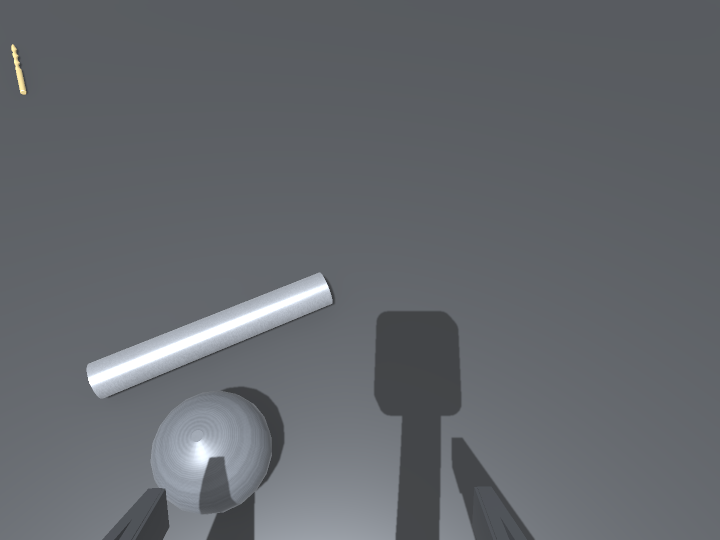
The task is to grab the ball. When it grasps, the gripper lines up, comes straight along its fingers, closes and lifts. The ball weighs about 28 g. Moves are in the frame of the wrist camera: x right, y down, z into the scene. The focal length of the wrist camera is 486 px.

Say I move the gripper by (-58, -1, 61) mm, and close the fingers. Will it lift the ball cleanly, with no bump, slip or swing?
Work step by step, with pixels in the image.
Open fingertips: (79, 426) and (284, 425)
Their height above the table: 30 mm
Way in: clear.
The fingers overlap it by 22 mm from their tips.
Width at the pads: 42 mm
Once gripped, the pads press on it about 15° from head-on.
Weight: about 28 g
Center of mass: (213, 450)
The pads can hold that.
Answer: Yes.

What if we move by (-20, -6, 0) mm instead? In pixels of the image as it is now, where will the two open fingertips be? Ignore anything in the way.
(89, 485) and (395, 484)

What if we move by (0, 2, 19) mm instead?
(192, 484) and (457, 483)

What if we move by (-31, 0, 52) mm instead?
(139, 438) and (355, 436)
